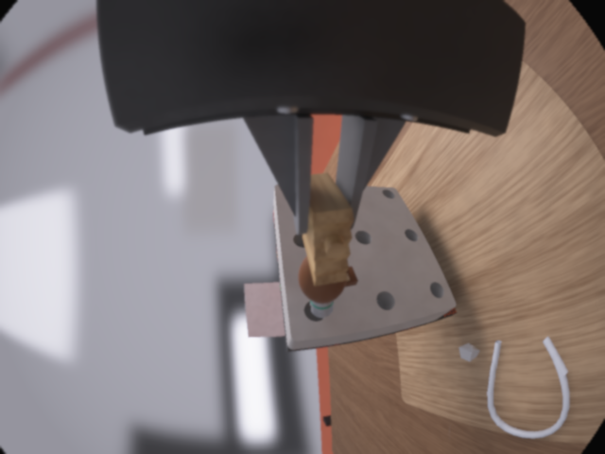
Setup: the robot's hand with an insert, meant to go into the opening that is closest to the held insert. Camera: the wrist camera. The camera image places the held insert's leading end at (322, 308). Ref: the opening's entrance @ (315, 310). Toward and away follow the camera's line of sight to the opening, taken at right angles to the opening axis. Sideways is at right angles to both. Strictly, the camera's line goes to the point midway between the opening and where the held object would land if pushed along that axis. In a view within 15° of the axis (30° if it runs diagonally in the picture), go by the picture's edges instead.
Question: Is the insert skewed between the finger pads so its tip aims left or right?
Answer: Right

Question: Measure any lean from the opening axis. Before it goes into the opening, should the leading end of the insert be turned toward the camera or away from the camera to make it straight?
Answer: away

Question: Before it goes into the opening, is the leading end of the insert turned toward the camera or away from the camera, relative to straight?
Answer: toward

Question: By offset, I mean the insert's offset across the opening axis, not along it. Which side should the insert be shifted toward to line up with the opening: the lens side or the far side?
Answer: the far side

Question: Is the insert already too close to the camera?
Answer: Yes

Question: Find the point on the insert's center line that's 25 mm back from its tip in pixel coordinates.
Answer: (322, 286)

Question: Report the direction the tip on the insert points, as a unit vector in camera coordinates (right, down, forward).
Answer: [0.09, 0.78, 0.62]

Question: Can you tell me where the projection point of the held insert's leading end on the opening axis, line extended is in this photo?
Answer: (318, 304)

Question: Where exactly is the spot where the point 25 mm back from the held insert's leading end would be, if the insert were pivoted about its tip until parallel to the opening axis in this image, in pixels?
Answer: (330, 293)

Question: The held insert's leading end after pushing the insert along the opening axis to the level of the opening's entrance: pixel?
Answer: (318, 314)
